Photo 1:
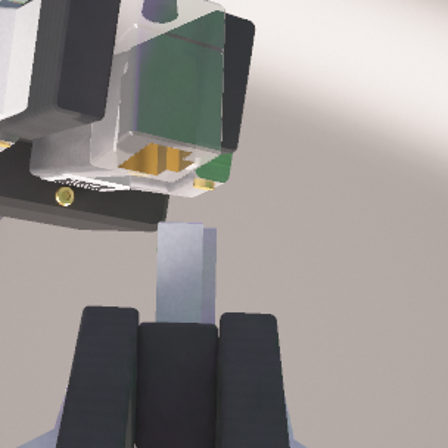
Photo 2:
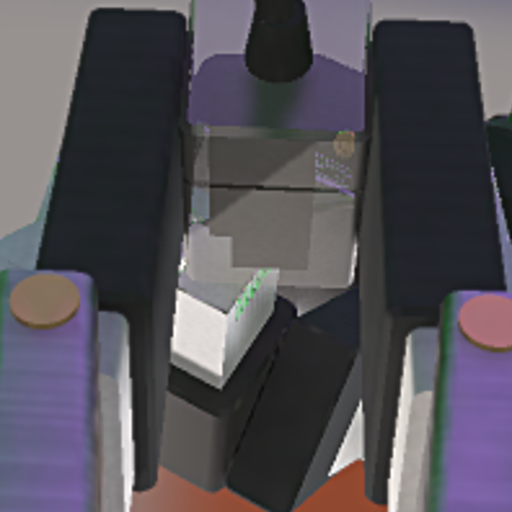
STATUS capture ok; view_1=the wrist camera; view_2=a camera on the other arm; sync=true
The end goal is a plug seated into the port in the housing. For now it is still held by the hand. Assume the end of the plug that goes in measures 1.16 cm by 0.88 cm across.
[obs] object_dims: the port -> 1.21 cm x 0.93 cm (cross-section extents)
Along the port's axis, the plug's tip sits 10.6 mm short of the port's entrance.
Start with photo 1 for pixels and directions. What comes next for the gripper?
Tilt the plug's back end 4° toward the viewer, pivoting on its tip. Twist it 27° clockwise, as seen from its back end. Move the plug 4 mm to the left and 1 mm toward the viewer. Then guide it straight in.
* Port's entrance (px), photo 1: (153, 160)
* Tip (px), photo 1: (180, 229)
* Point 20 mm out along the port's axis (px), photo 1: (148, 287)
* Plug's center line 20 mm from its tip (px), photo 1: (176, 360)
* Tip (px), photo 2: (227, 258)
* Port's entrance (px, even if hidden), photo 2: (272, 214)
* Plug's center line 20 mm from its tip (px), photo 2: (218, 360)
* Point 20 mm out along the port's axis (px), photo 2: (267, 317)
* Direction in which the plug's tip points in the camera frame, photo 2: [0.04, -0.66, -0.75]
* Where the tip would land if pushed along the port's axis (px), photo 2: (227, 200)
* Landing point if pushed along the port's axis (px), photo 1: (182, 163)
